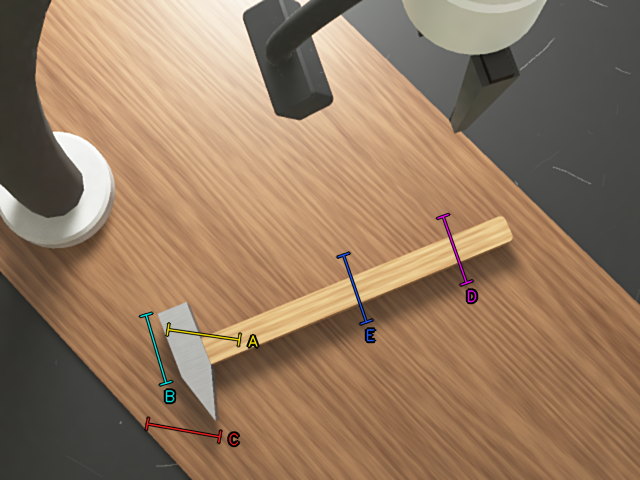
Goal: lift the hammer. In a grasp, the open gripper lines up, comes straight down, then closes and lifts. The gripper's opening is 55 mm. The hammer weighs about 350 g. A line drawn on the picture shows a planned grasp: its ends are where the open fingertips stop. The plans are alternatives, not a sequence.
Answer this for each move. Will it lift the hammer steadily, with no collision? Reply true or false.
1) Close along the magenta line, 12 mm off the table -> false
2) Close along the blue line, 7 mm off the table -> false
